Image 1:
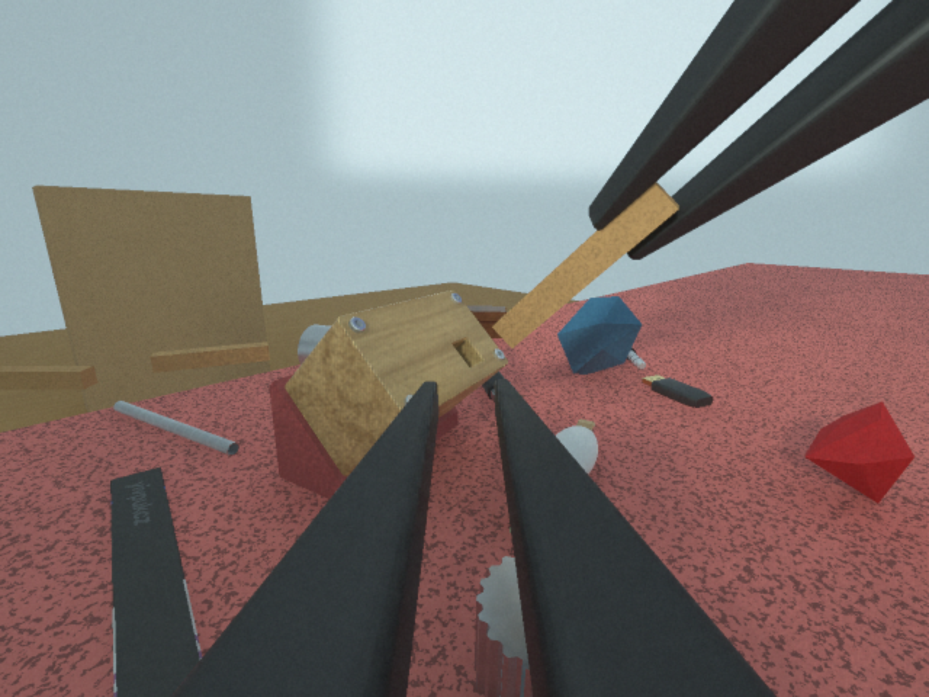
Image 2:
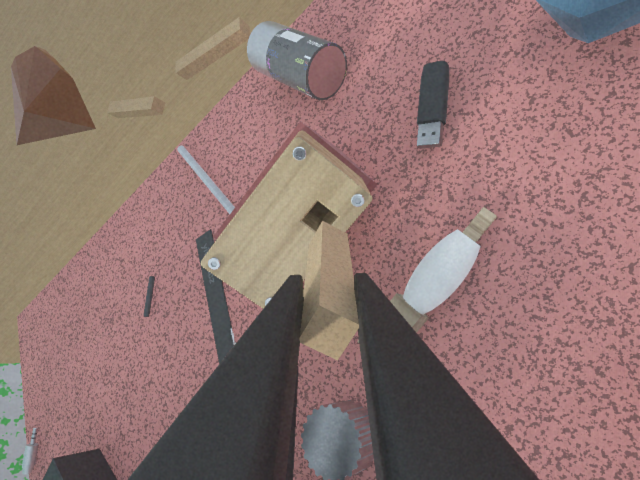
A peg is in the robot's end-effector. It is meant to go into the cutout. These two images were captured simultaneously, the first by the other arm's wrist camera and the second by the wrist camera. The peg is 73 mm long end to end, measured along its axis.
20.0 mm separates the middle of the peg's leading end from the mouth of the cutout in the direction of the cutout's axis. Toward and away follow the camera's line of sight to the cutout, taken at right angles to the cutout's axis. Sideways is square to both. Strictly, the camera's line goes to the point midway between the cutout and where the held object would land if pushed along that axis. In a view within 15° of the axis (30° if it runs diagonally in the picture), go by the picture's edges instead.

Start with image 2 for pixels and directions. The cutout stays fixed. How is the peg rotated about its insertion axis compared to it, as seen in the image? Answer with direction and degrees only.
counterclockwise 10 degrees

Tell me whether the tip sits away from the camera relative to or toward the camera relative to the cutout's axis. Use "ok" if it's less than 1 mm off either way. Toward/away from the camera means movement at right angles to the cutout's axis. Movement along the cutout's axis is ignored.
away

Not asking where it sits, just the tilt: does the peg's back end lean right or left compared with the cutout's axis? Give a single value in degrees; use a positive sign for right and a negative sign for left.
-1

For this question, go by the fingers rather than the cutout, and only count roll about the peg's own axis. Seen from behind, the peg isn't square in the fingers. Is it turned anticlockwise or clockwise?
clockwise

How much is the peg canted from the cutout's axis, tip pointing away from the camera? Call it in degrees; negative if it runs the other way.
-1

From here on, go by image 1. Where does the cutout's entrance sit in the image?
x=468, y=351

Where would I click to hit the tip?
x=506, y=332

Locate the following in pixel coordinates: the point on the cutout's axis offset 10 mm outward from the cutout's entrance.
x=484, y=338

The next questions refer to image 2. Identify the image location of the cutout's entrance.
x=319, y=219

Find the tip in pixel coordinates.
x=328, y=238

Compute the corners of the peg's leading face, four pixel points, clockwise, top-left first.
x=322, y=220, x=347, y=233, x=333, y=256, x=309, y=244

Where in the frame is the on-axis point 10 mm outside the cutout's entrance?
x=320, y=225

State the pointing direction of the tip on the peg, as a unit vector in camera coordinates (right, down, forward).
[0.00, -0.33, 0.94]

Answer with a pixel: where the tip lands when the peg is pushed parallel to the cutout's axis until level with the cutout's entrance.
x=327, y=225

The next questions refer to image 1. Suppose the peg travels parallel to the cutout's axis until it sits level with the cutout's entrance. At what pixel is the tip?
x=474, y=360

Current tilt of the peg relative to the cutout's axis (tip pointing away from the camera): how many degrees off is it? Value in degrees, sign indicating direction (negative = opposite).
+1
